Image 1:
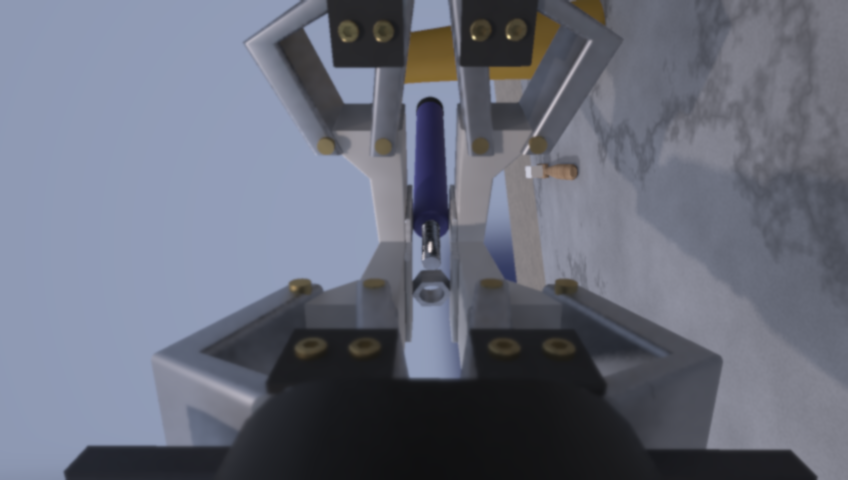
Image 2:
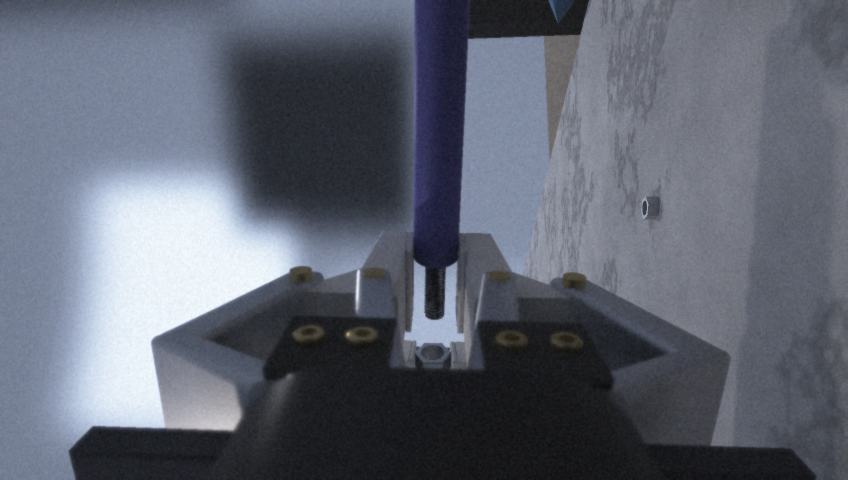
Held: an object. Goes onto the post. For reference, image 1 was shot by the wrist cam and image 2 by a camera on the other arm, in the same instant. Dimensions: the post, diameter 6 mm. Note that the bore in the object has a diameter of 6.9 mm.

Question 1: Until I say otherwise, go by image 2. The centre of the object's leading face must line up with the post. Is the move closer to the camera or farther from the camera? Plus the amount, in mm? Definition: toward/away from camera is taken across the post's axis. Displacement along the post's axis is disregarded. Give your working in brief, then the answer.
Image 2: leading end at [432, 352], post at [434, 314]
Image 1: leading end at [430, 281], post at [431, 263]
Let g be the gap along the axis, d the offset away from image 2's camera, and s the offset to the right in image 2
s ≈ -0.2 mm
In image 2 it looks 11.0 mm out along the axis: 0.84 g - 0.55 d = 11.0
In image 1 it looks 5.0 mm out along the axis: 0.67 g + 0.74 d = 5.0
Solving: g = 11.0 mm, d = -3.2 mm
So: farther, 3.2 mm
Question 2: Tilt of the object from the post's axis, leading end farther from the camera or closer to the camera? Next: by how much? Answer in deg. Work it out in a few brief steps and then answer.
Leading end at [432, 352]
10 mm back along its center line: [433, 378]
If it were straight, that would be at [432, 379]
The difference has a component of 0.5 px farther from the camera
At about 2.2 px/mm, that's 0.5 / 2.2 = 0.2 mm
Its tail end leans asin(0.2 / 10) = 1° that way, so its leading end points closer to the camera
So: closer, 1°
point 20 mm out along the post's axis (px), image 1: [431, 313]
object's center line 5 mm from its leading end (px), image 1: [431, 294]
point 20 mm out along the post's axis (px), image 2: [432, 369]
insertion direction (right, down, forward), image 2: [0.01, -0.90, -0.43]
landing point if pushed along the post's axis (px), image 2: [433, 321]
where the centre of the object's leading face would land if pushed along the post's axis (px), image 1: [430, 255]
